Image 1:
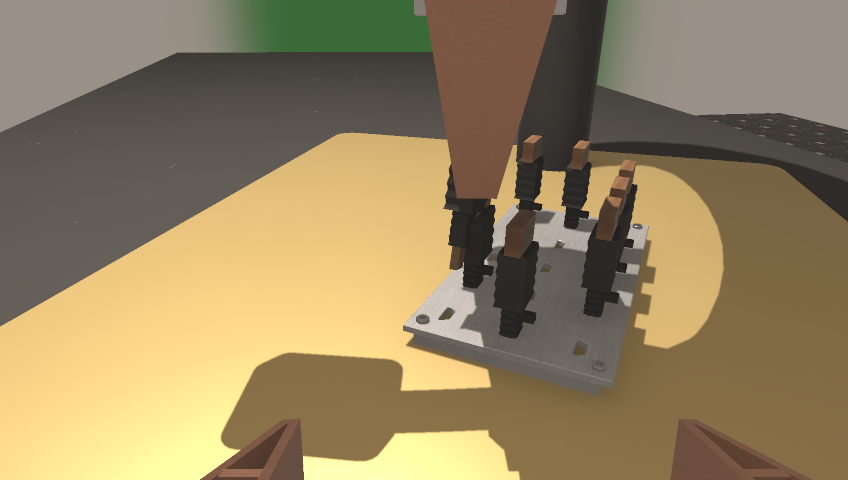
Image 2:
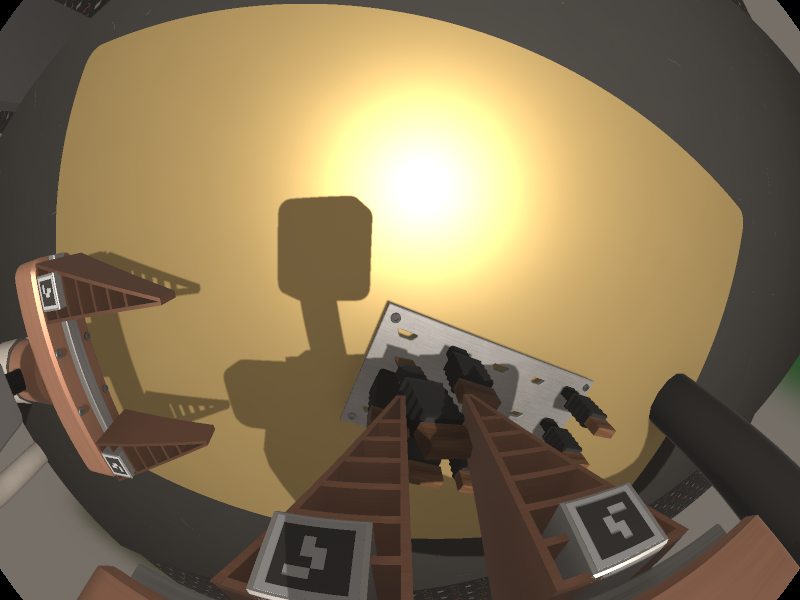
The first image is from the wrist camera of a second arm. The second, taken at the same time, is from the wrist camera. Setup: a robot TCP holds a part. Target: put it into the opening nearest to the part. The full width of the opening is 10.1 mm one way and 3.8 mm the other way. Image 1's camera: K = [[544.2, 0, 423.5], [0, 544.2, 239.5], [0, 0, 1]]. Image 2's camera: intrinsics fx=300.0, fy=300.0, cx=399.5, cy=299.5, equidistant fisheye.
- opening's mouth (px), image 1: (447, 313)
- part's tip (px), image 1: (456, 268)
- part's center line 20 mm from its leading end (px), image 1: (464, 213)
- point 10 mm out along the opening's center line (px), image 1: (448, 290)
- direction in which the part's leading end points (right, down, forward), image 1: [-0.13, 0.97, 0.19]
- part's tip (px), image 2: (402, 360)
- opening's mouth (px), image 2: (406, 335)
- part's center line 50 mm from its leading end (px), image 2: (450, 448)
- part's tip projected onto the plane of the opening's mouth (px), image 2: (400, 340)
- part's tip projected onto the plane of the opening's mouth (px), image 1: (454, 318)
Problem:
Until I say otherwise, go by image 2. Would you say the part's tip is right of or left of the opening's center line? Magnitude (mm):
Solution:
left, 4 mm
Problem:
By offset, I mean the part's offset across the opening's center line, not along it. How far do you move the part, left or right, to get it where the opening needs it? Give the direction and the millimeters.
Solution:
4 mm right
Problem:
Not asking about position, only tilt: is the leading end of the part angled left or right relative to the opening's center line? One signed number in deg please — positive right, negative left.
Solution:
-12
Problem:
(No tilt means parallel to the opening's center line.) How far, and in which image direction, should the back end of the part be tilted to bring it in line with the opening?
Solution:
12° to the left
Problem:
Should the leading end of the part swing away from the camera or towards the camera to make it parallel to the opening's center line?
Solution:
away
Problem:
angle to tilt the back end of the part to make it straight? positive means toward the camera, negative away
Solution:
+8°
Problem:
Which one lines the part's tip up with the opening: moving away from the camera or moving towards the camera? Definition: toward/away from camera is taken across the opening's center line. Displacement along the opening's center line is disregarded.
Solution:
towards
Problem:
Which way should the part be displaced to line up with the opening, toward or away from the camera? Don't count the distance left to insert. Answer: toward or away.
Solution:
toward
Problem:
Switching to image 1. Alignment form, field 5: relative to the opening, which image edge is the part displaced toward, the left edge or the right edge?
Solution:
Right edge
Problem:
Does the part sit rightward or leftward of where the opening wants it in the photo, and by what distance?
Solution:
Rightward, 3 mm
